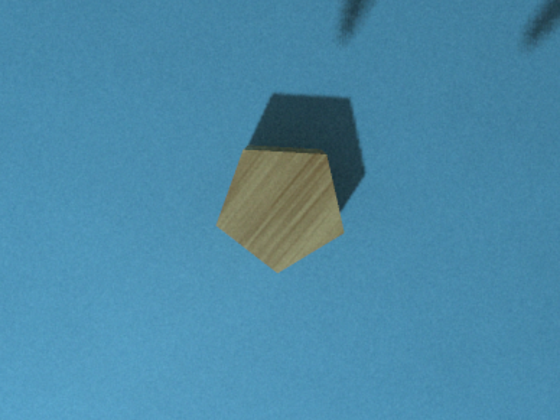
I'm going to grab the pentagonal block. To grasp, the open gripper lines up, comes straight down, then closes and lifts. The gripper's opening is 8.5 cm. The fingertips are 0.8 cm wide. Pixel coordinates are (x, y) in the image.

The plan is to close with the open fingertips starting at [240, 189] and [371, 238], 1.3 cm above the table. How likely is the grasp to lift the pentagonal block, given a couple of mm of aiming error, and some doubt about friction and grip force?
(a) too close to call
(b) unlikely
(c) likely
b
